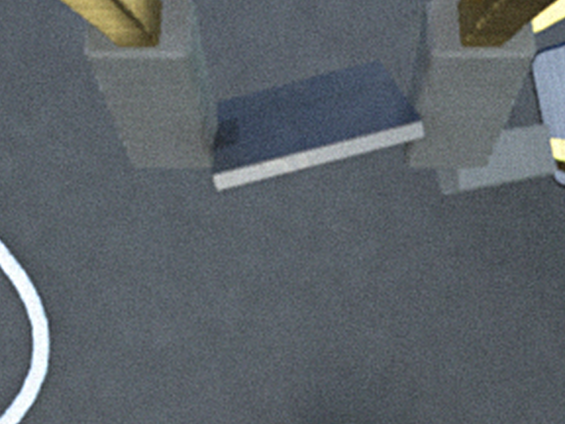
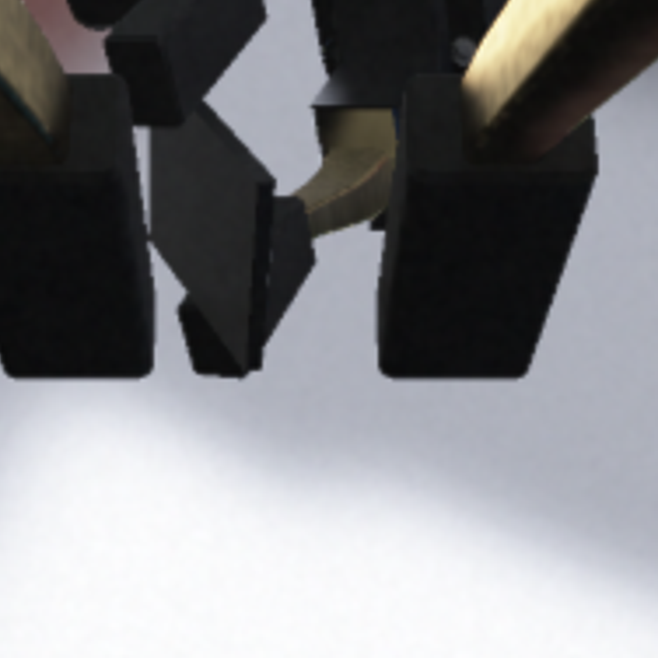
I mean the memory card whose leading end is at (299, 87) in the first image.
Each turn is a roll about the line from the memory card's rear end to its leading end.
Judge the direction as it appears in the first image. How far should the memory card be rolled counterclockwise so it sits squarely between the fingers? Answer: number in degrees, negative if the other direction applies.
-13.9
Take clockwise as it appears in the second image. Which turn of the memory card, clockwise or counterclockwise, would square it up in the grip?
counterclockwise
